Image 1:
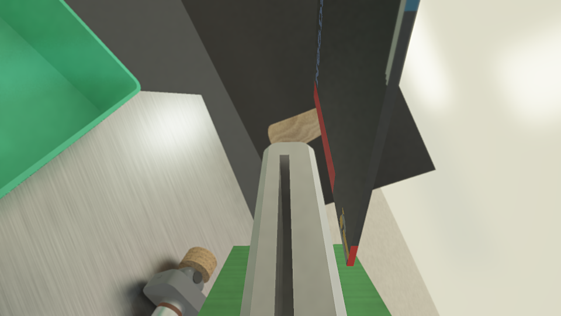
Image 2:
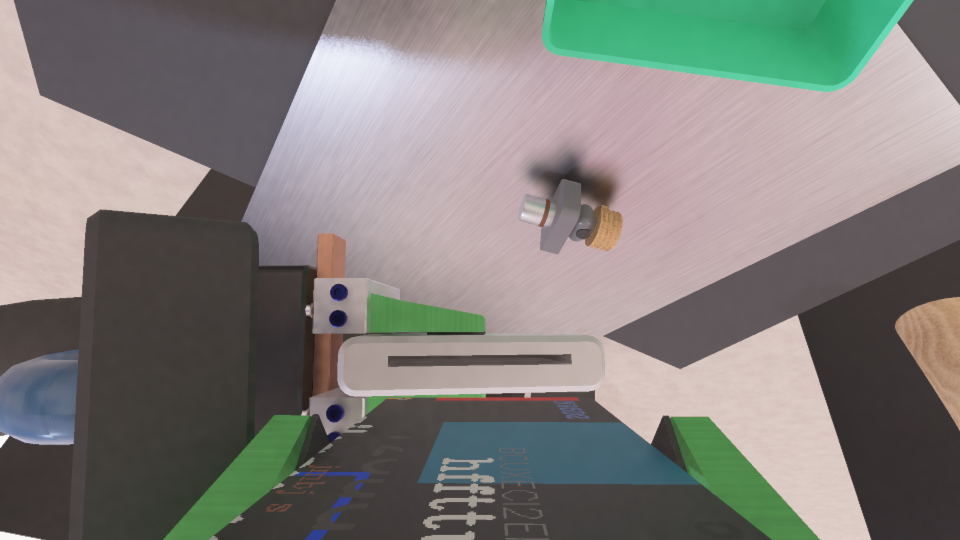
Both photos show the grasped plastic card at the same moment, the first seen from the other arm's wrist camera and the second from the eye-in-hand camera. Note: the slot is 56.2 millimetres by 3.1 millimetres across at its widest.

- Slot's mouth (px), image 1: (284, 209)
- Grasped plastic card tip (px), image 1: (325, 146)
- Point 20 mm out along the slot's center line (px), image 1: (281, 131)
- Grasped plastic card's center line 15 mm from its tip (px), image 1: (332, 76)
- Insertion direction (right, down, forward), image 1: [0.04, 0.88, 0.47]
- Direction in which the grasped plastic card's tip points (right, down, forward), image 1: [0.02, 0.79, 0.61]
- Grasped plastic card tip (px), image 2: (489, 399)
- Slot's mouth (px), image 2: (482, 360)
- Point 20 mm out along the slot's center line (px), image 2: (494, 365)
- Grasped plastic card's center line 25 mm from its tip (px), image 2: (489, 418)
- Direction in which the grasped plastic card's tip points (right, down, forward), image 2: [0.02, 0.10, 1.00]
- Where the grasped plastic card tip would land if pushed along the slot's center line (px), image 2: (480, 390)
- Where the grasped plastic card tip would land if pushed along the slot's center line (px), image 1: (322, 210)
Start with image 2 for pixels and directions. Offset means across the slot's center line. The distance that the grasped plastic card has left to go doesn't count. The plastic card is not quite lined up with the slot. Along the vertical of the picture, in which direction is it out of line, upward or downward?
Downward
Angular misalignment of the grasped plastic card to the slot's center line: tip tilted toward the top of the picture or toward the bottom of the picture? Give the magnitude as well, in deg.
Up, 1°
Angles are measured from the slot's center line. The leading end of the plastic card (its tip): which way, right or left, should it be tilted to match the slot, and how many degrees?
Left, 10°
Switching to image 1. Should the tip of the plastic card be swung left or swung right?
It should be swung right.
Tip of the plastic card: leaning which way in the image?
Left
